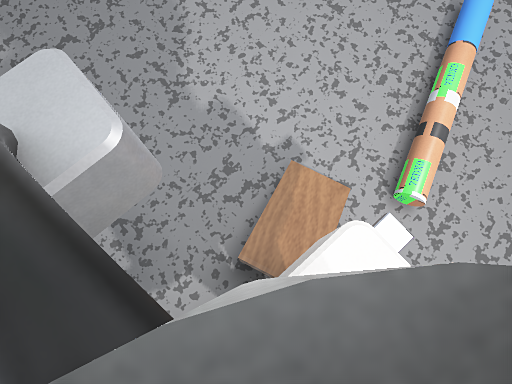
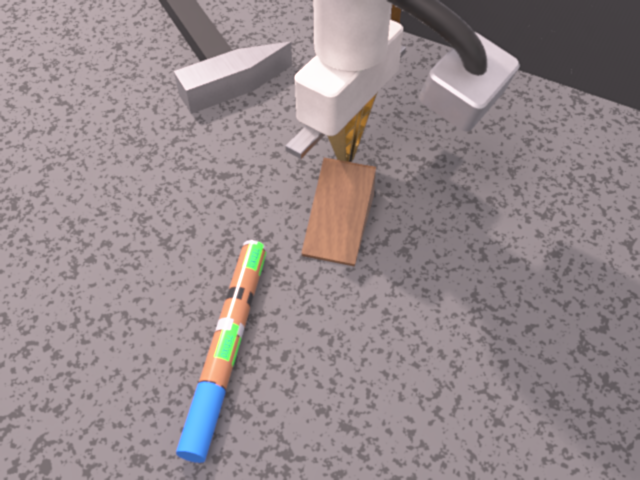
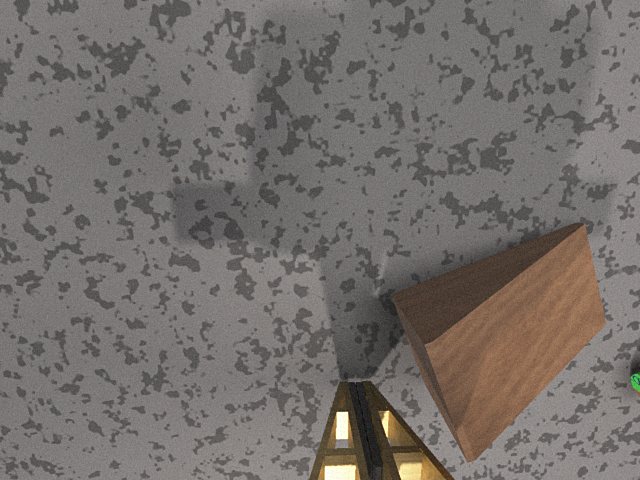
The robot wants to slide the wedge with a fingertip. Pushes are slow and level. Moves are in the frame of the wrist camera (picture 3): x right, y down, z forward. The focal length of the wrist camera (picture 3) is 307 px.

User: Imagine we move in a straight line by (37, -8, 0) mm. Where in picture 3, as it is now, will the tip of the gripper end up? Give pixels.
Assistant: (468, 366)

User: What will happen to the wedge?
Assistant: It slides, and turns counterclockwise by about 30° (seen from above).
